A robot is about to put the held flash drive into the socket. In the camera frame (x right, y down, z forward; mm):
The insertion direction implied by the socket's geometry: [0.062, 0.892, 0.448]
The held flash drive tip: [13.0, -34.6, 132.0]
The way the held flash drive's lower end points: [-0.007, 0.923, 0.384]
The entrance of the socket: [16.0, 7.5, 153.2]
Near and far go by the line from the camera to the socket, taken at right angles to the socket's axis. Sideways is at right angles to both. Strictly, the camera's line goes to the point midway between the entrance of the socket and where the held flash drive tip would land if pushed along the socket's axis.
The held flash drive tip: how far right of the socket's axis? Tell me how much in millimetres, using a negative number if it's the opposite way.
0
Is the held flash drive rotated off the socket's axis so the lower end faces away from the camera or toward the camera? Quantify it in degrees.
Toward, 4°
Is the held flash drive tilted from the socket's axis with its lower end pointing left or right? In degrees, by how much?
Left, 4°
